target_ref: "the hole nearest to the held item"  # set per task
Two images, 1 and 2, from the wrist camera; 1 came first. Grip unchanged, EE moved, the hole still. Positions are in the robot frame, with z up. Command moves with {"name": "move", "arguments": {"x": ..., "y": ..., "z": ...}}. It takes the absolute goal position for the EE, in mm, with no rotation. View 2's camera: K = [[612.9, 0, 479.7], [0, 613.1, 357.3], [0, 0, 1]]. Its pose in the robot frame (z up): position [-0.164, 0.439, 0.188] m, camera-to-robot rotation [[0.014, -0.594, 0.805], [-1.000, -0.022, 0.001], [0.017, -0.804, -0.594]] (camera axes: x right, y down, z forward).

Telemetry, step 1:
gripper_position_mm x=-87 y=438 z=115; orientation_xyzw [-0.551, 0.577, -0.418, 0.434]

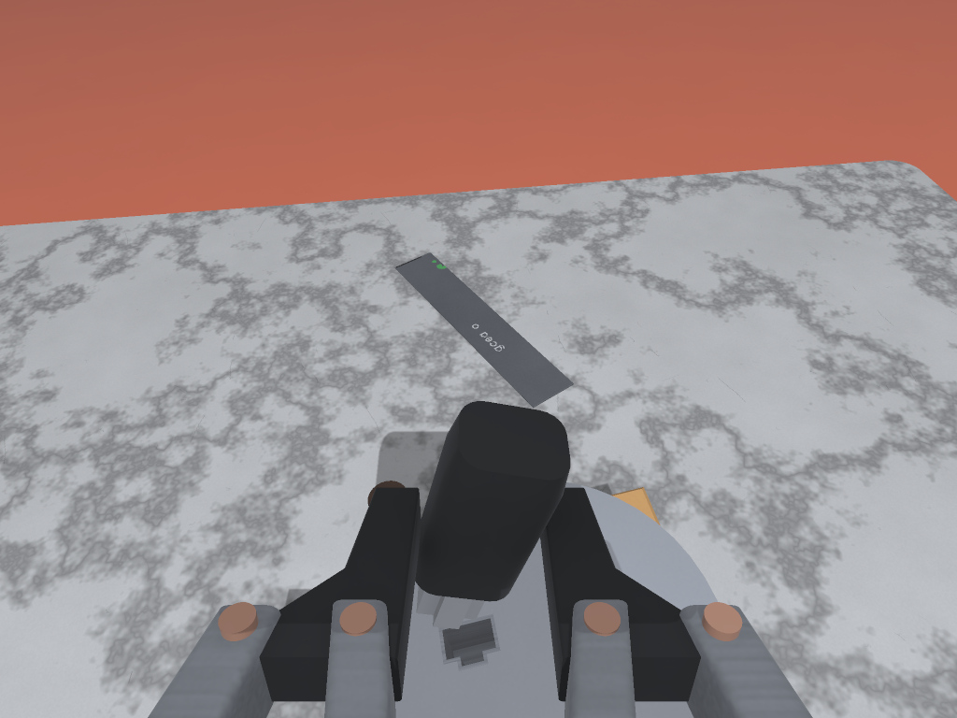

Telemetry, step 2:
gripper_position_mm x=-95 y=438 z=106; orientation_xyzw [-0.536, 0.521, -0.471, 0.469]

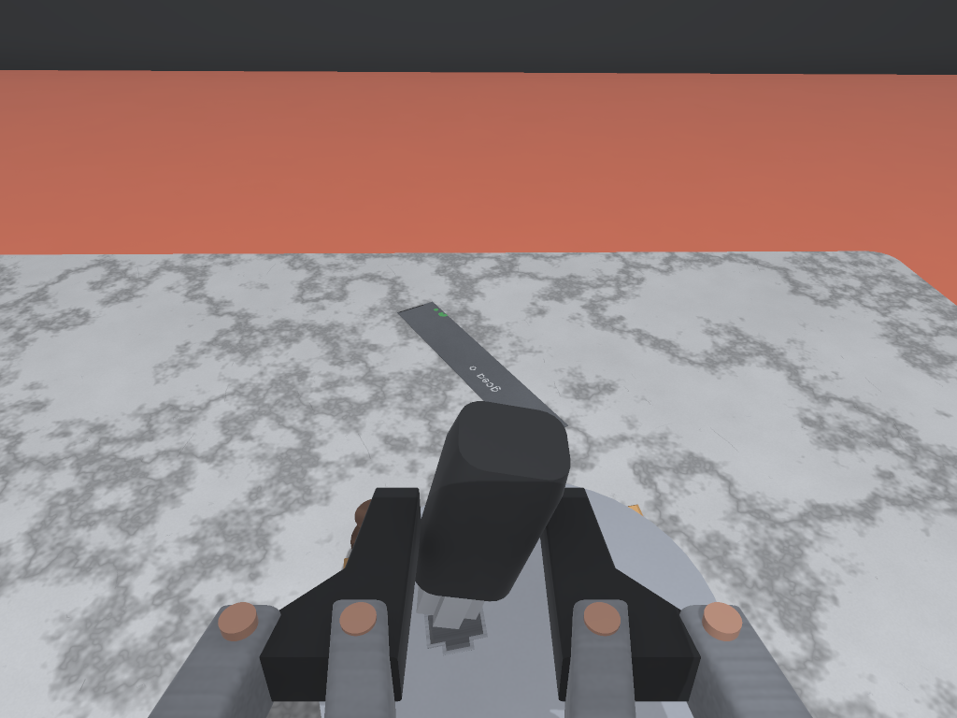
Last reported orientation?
[-0.536, 0.521, -0.471, 0.469]
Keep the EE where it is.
{"name": "move", "arguments": {"x": -95, "y": 438, "z": 106}}
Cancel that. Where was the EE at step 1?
x=-87 y=438 z=115
